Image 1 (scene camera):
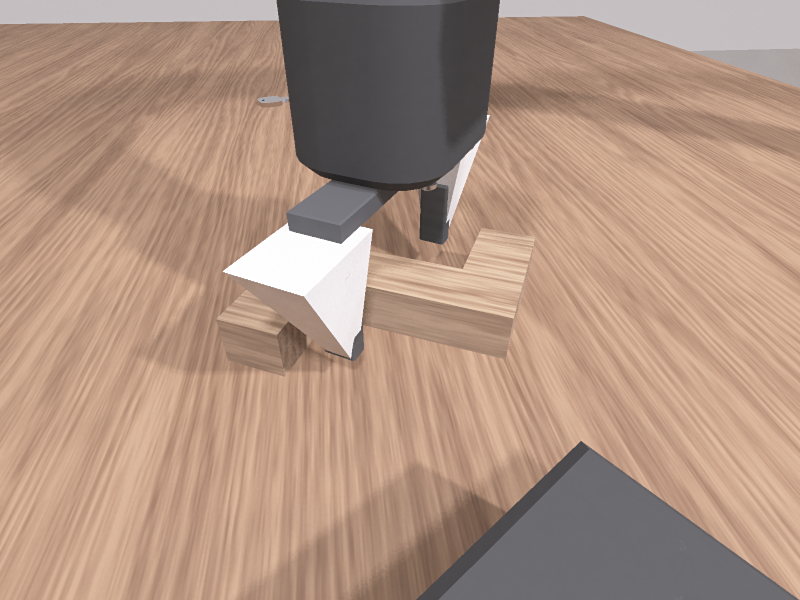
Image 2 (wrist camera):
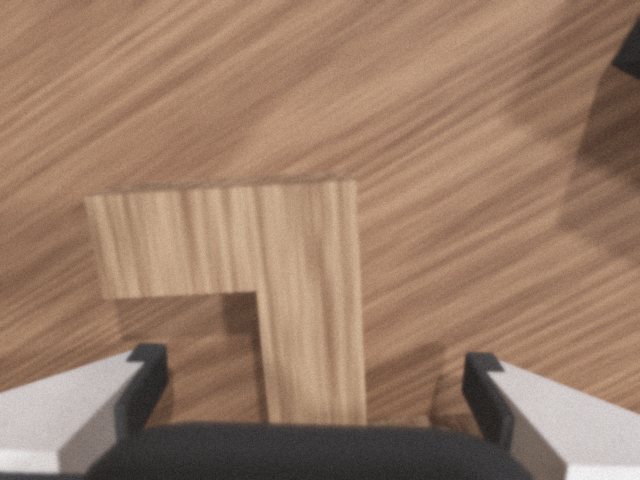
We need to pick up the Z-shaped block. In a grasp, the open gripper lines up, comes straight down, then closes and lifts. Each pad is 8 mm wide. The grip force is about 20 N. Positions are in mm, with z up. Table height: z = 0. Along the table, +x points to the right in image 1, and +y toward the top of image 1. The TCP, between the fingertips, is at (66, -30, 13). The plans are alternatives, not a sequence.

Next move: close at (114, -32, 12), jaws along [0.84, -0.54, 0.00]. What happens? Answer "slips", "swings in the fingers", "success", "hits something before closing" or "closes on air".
success

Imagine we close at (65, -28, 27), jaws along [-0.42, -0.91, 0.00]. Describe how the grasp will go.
The fingers miss it, and close on air.

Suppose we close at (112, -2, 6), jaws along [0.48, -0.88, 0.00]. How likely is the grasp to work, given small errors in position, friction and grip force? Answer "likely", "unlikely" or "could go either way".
could go either way
